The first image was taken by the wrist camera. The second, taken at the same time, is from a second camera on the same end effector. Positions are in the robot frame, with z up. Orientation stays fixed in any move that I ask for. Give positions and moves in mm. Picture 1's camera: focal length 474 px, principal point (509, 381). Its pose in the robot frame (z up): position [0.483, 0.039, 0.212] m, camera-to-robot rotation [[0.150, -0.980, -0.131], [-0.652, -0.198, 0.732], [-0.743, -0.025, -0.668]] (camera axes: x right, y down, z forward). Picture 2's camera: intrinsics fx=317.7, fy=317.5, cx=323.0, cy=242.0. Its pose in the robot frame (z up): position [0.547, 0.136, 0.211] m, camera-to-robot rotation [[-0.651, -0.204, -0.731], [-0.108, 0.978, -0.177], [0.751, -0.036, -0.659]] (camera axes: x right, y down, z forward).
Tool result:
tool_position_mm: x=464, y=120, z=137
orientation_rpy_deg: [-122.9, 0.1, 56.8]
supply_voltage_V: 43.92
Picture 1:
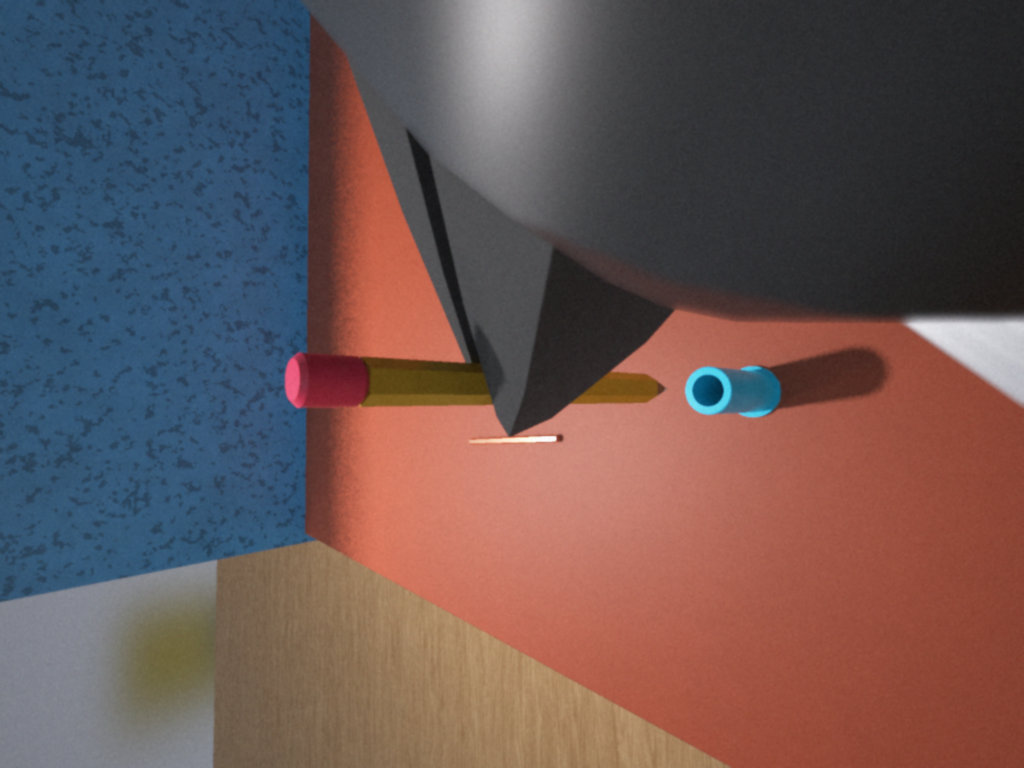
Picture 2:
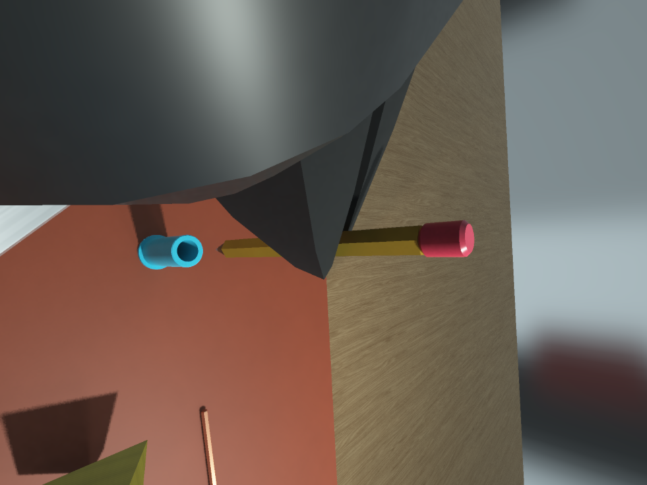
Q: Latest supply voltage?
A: 43.92 V
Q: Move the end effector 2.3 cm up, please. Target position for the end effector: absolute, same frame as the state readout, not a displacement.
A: x=464, y=120, z=160
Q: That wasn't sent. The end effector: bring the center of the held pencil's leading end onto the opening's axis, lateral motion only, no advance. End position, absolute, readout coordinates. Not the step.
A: x=464, y=120, z=137
